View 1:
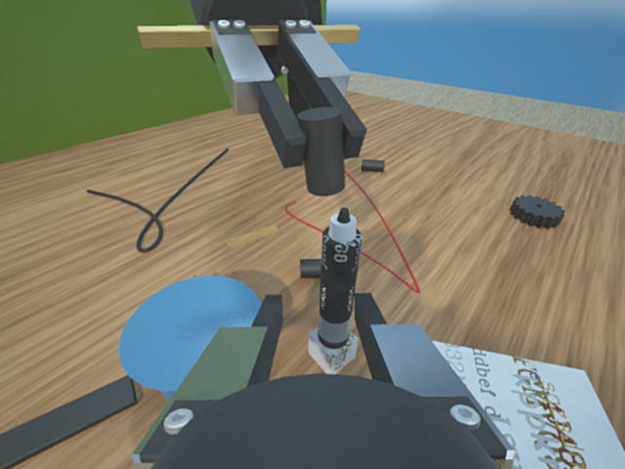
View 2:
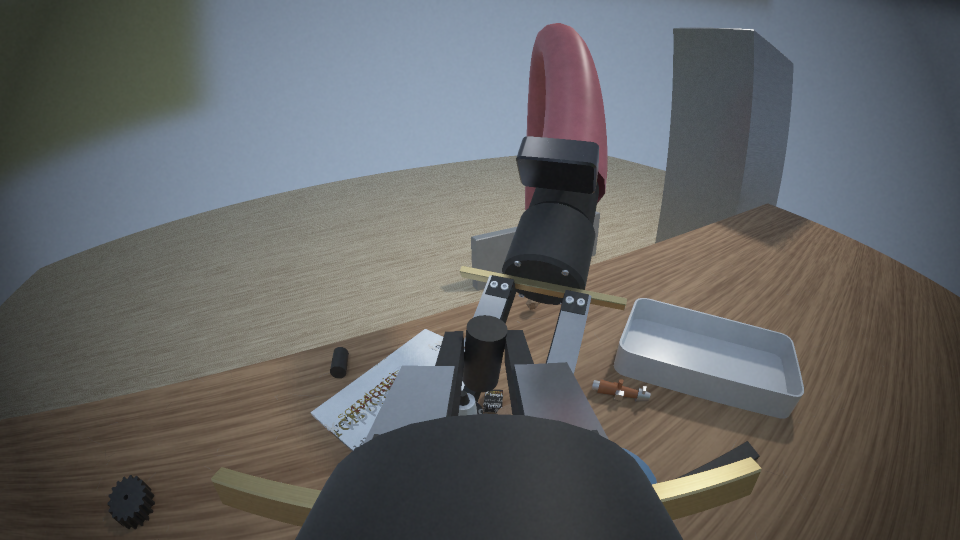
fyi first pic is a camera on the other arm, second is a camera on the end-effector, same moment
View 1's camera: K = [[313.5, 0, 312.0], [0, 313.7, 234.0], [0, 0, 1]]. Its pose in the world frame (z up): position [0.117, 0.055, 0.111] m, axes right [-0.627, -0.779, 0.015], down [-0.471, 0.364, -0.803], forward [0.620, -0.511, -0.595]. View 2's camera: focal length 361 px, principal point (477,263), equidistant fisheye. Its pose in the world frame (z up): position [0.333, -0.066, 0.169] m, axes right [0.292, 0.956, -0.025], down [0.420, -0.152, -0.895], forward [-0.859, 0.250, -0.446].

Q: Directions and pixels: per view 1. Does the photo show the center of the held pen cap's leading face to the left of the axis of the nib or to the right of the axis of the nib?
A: left

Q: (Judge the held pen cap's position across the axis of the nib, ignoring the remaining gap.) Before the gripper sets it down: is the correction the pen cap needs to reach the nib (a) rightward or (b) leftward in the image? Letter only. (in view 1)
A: a

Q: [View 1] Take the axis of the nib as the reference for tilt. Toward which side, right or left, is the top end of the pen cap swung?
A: left

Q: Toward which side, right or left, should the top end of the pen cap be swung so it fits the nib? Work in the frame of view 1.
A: right

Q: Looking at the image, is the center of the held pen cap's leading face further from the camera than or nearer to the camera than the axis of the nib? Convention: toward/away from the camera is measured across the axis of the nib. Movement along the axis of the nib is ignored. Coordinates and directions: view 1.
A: nearer

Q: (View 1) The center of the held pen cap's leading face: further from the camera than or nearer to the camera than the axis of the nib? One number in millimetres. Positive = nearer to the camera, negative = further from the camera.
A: 2
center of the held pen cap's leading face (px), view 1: (326,187)
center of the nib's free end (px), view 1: (344,209)
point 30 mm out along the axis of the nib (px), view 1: (349,149)
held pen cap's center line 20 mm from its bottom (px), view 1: (322,144)
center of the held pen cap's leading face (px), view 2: (480,379)
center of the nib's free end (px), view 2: (462,393)
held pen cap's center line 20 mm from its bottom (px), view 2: (484,349)
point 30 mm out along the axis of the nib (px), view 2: (459,349)
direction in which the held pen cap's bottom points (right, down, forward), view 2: [-0.09, 0.87, 0.49]
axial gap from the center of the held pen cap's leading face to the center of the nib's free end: 13 mm
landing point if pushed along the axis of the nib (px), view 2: (480,396)
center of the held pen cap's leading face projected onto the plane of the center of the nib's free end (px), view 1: (325,210)

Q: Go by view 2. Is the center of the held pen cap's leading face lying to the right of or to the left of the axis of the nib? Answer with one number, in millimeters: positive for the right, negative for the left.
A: 9
